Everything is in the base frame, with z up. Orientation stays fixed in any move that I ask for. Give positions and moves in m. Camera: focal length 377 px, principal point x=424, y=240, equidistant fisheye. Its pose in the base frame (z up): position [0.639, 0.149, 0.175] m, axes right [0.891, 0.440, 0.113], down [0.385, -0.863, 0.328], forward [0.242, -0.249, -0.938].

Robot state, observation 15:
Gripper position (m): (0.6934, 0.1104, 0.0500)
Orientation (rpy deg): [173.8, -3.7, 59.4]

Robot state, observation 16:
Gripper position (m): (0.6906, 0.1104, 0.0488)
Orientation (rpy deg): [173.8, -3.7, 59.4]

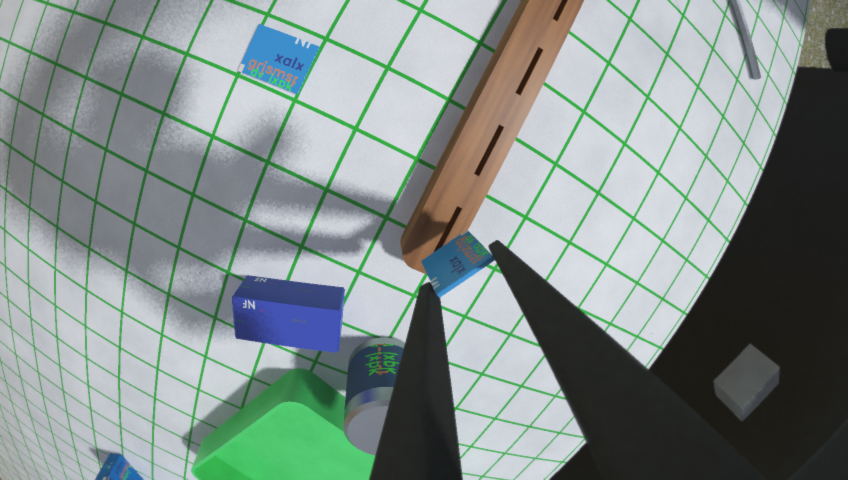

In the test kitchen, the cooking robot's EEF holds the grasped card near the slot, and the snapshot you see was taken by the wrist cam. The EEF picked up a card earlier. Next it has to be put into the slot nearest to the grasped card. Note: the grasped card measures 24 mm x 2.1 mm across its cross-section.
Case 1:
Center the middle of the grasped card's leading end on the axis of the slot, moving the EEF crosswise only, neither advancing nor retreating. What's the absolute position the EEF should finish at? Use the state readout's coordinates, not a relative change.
(0.6912, 0.1149, 0.0488)
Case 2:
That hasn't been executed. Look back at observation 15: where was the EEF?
(0.6934, 0.1104, 0.0500)
